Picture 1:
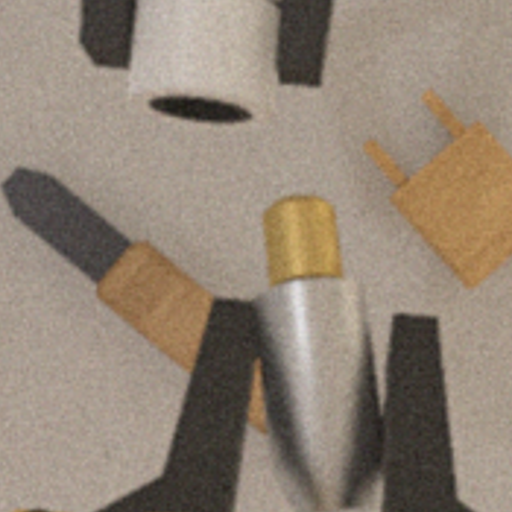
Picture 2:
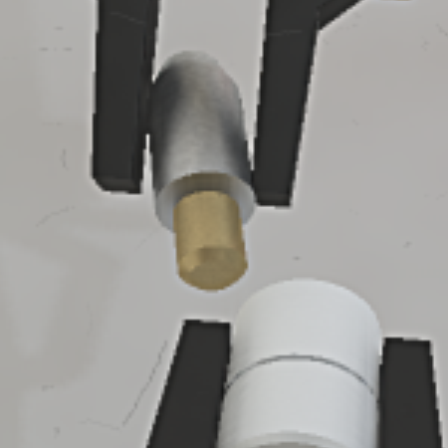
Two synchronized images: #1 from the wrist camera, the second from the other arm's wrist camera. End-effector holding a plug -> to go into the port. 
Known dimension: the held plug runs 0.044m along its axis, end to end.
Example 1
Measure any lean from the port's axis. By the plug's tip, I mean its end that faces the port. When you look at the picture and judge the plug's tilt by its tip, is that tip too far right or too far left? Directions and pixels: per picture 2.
The tip is too far right.

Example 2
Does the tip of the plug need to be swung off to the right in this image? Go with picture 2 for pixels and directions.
No.

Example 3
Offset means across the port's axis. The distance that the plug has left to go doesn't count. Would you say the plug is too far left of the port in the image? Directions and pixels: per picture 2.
Yes

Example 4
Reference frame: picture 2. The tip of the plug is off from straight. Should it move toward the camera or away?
toward

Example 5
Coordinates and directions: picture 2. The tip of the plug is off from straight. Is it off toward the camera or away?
away

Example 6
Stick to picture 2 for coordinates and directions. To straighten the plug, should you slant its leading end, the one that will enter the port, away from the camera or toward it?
toward

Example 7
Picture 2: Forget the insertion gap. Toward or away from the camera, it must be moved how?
Toward the camera

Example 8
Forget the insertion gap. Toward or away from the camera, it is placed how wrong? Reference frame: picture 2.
Too far away from the camera
